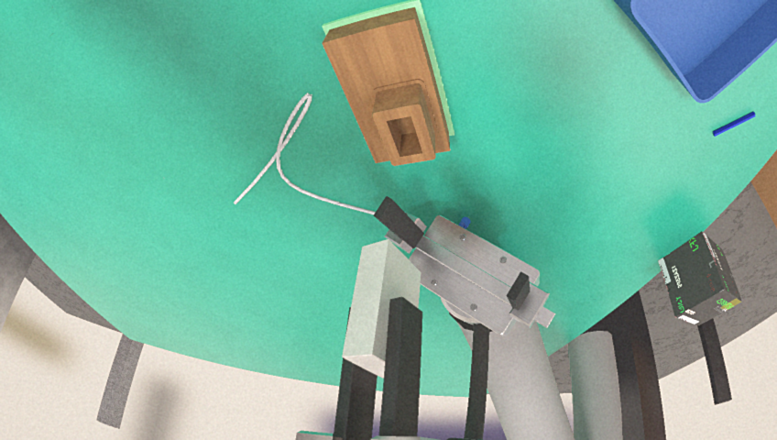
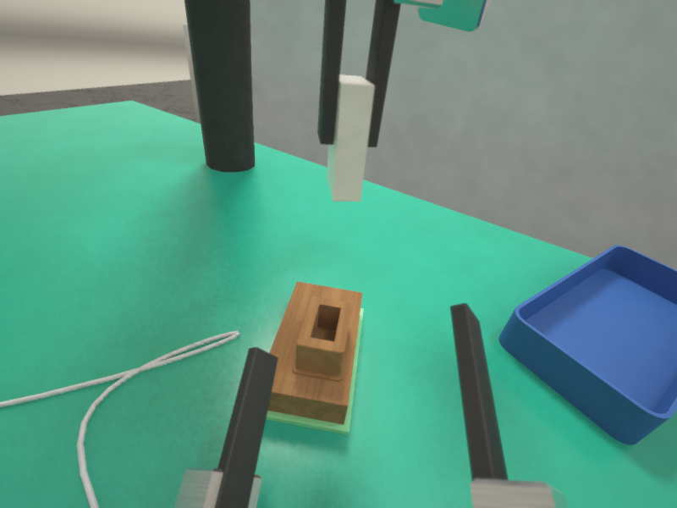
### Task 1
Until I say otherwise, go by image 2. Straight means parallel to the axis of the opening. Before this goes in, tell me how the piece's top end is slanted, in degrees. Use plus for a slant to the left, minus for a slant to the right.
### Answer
+1.5°
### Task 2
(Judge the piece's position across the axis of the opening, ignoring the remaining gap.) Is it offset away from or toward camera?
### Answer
Away
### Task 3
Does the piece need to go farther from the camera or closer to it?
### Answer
Closer to the camera, by 4.6 mm.
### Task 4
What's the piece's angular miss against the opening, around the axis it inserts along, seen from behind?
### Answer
15.8 degrees counterclockwise
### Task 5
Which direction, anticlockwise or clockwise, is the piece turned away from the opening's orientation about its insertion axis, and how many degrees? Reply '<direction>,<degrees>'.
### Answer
anticlockwise,15.8
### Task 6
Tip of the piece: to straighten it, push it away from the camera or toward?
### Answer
Away
